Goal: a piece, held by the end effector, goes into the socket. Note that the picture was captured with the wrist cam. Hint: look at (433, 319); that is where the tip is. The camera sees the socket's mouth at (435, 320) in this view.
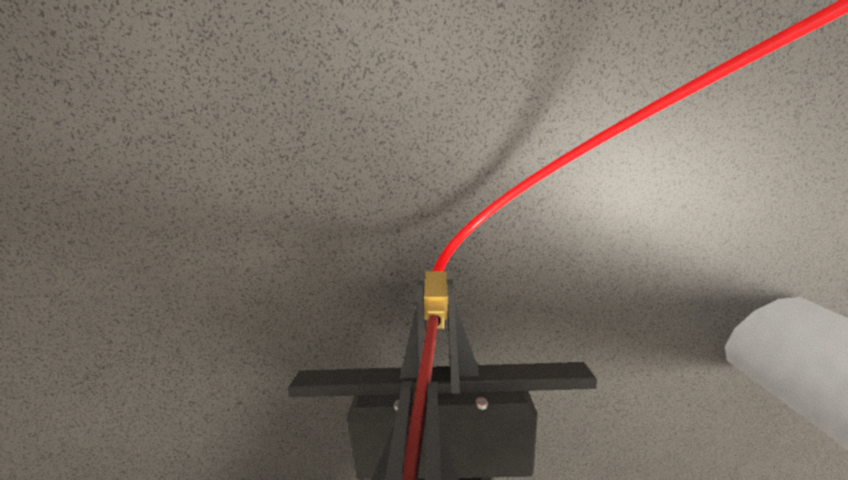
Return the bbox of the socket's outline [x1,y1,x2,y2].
[430, 315, 440, 326]
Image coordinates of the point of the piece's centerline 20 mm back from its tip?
(426, 363)
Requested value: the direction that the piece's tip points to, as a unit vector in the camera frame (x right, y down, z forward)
[0.11, -0.39, 0.91]
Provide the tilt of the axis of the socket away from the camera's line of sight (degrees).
39
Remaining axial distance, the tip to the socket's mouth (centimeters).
0.1 cm
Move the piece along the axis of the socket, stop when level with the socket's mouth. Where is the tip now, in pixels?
(433, 317)
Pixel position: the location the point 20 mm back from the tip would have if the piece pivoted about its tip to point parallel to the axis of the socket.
(432, 363)
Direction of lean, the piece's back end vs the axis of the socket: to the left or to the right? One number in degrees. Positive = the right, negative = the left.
-5
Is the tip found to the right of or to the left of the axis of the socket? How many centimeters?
0.1 cm left
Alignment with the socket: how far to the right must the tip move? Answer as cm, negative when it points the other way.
0.1
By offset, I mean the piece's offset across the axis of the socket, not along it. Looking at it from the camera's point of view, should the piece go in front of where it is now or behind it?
behind
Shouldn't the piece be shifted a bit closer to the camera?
No
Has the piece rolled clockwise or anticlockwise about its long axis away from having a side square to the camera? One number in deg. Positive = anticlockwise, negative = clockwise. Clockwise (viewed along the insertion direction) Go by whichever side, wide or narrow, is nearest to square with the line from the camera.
7
